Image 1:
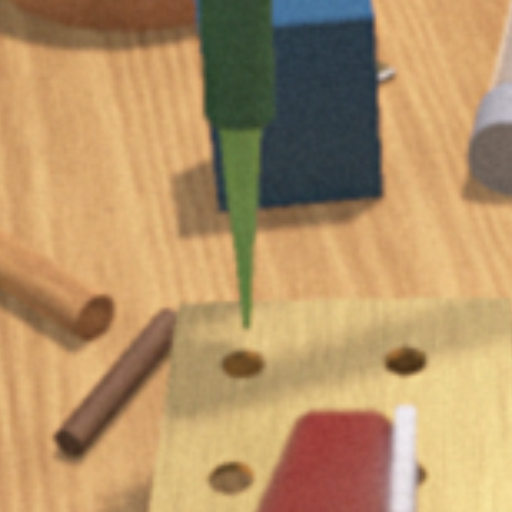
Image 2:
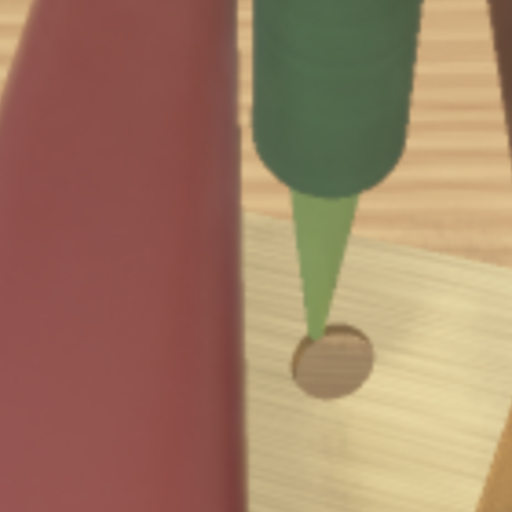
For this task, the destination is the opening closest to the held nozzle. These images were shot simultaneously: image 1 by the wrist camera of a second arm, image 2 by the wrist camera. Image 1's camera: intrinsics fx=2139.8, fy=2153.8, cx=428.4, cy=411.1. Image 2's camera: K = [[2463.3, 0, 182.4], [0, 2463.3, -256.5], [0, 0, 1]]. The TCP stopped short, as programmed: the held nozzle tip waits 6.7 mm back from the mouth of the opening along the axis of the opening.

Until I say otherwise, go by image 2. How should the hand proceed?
Swing the held nozzle's rear end 11° left and 12° farther from the camera, pivoting on its tip. Shift the held nozzle 1 mm farther from the camera. Then guide it straight in.

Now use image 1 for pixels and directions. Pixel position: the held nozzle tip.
[247, 328]

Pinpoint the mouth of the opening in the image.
[243, 364]

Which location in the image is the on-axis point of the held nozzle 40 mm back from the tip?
[238, 76]

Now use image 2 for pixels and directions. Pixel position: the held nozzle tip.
[315, 332]

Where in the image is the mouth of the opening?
[332, 361]

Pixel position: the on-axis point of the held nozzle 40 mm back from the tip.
[332, 84]

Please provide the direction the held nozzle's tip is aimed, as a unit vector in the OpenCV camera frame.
[0.02, 0.60, 0.80]

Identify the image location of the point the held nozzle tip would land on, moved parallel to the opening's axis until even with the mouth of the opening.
[334, 374]

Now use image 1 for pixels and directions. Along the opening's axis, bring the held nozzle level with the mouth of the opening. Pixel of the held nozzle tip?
[250, 361]

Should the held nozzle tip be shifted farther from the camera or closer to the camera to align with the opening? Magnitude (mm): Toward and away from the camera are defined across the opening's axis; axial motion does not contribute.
0 mm
